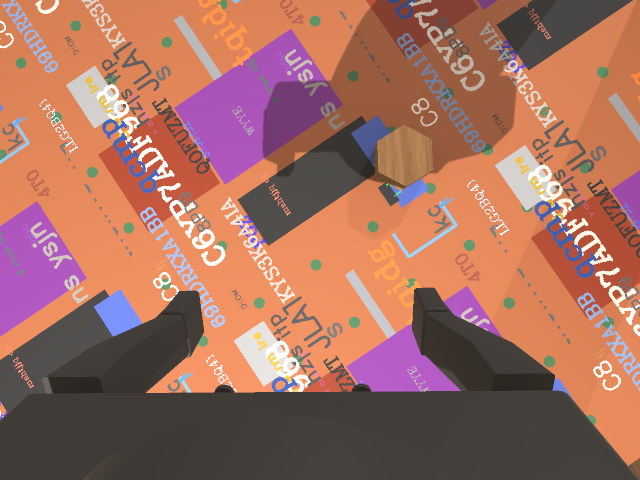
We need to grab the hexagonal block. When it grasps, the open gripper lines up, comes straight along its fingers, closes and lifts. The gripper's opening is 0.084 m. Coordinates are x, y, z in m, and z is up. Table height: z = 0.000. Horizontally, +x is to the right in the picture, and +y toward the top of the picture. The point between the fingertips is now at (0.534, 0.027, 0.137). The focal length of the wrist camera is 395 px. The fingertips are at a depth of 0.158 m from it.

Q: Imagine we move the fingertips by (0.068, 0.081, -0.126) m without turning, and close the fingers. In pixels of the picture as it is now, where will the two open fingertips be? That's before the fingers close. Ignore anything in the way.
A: (353, 171) and (471, 169)

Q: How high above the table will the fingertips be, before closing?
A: 0.010 m

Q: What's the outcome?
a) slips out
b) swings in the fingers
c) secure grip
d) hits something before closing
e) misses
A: c
